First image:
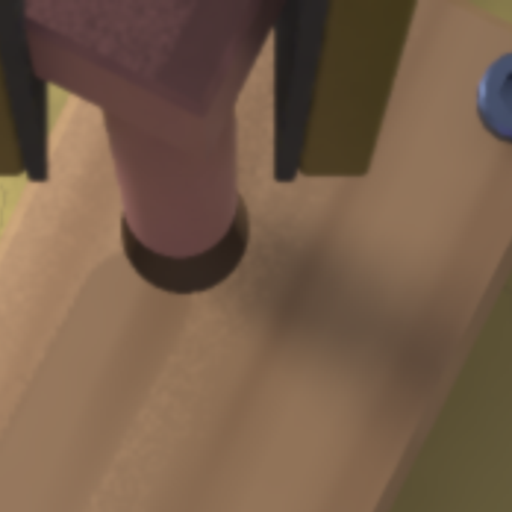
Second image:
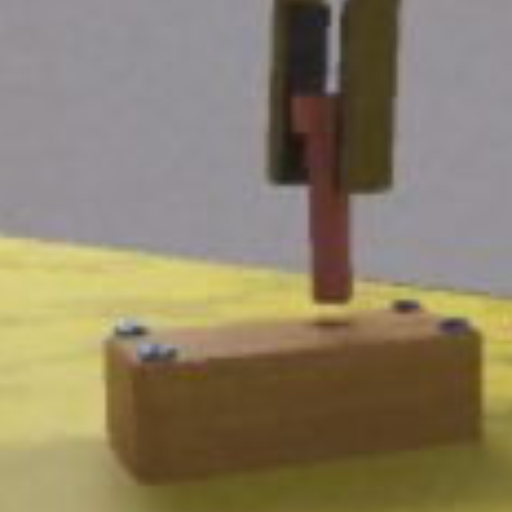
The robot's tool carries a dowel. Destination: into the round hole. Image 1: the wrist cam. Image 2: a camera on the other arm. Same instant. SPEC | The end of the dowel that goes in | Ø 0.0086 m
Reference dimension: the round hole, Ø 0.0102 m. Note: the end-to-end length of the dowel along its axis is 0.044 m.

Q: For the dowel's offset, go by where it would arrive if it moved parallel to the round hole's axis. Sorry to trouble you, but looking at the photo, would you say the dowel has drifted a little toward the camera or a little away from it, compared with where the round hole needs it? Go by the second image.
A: away
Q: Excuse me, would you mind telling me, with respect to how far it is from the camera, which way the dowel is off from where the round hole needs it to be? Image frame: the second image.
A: Too far from the camera
